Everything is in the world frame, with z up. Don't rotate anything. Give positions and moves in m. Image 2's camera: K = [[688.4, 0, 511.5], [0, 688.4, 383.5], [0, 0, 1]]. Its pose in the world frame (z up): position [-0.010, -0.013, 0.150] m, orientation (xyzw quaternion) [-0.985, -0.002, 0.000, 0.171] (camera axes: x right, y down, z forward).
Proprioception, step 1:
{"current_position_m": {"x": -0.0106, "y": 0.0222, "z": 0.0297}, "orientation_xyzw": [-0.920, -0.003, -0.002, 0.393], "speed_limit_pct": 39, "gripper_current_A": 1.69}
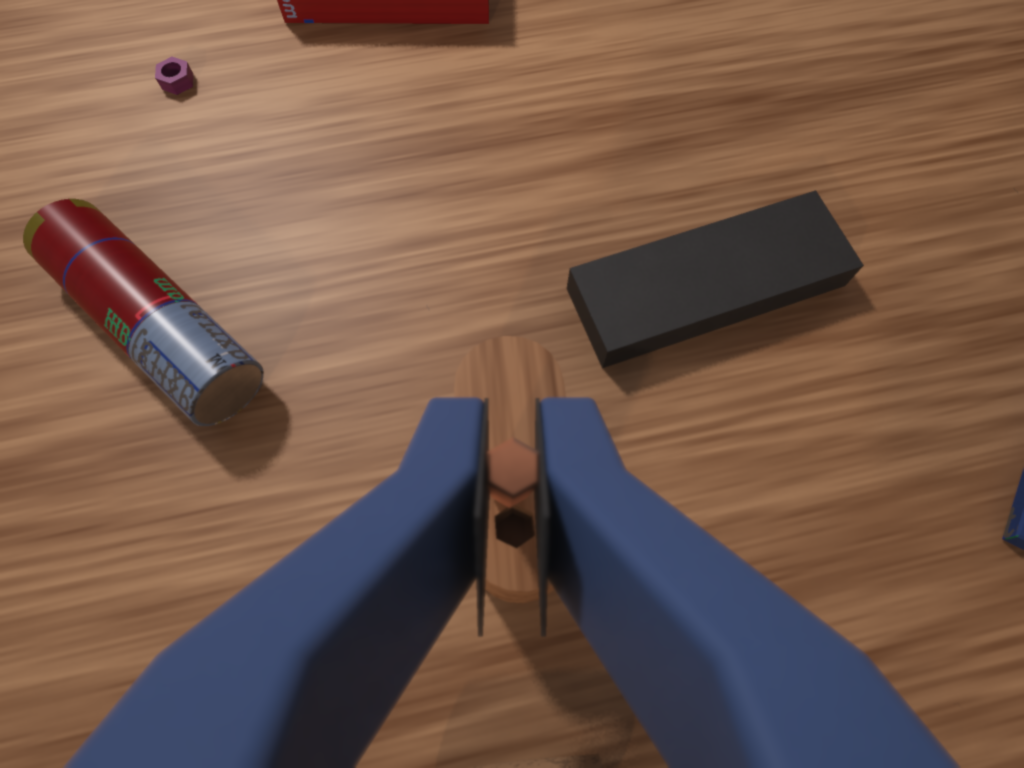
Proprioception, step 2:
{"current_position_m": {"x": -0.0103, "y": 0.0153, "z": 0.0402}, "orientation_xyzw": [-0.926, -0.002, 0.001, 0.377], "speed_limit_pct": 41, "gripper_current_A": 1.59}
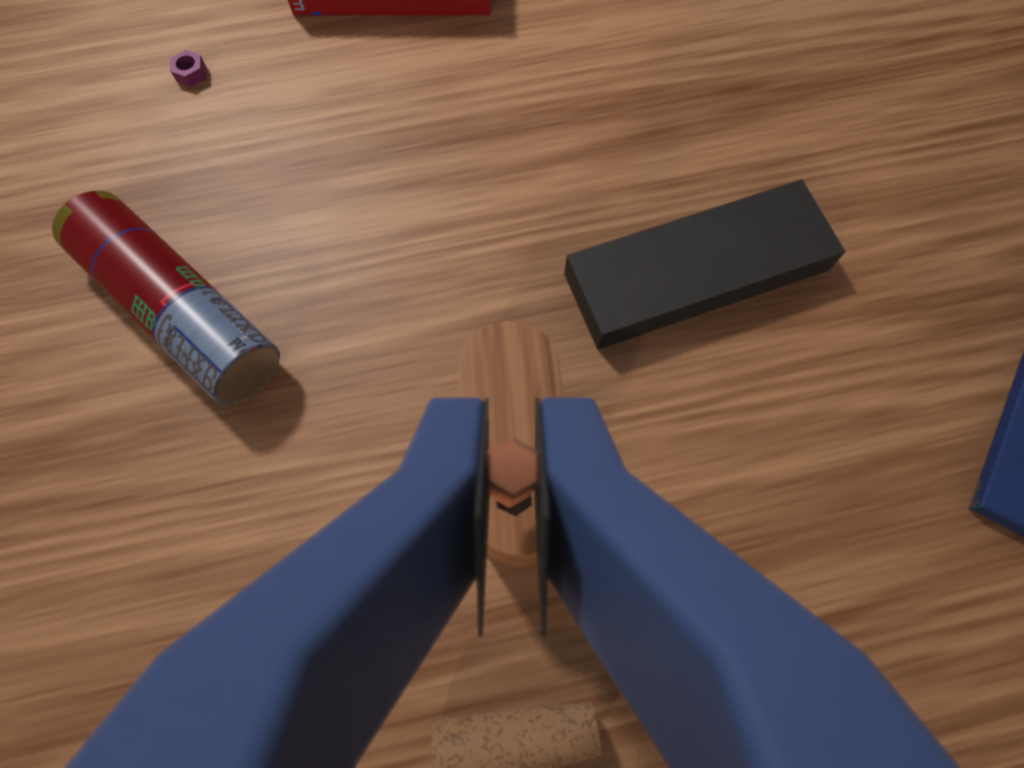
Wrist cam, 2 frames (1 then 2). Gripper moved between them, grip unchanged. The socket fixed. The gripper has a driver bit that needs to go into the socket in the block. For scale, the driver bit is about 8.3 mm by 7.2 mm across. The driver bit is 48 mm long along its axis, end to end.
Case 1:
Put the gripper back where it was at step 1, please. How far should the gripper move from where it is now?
{"x": -0.0003, "y": 0.0069, "z": -0.0105}
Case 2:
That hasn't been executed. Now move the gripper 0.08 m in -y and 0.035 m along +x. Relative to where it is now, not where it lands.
{"x": 0.0350, "y": -0.0800, "z": 0.0000}
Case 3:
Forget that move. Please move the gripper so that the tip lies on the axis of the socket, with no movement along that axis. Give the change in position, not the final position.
{"x": 0.0010, "y": 0.0003, "z": 0.0000}
